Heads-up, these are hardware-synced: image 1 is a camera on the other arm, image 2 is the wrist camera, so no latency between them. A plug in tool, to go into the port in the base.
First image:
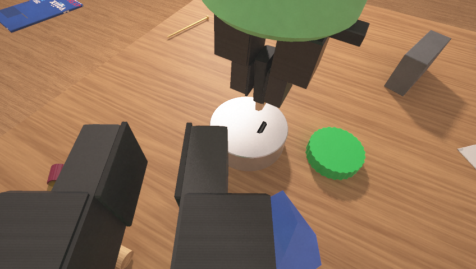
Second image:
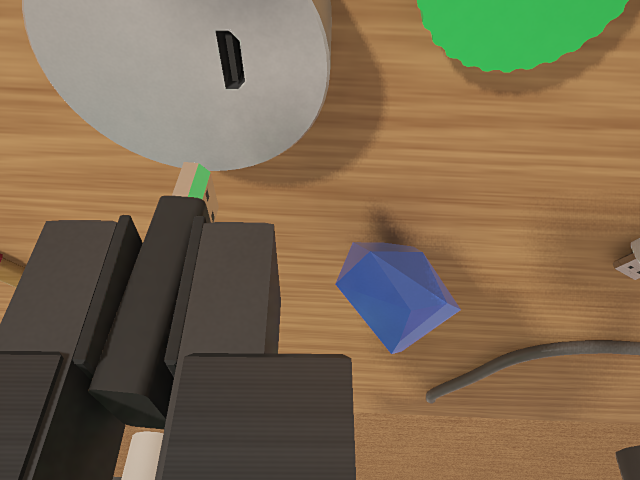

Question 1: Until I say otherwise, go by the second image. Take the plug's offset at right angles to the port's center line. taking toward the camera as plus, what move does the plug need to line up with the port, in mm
+6.5 mm
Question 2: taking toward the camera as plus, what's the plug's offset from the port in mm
-6.5 mm
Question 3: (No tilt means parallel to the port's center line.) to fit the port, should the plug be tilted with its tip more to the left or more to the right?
left
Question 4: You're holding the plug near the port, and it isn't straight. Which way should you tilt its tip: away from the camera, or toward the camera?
away
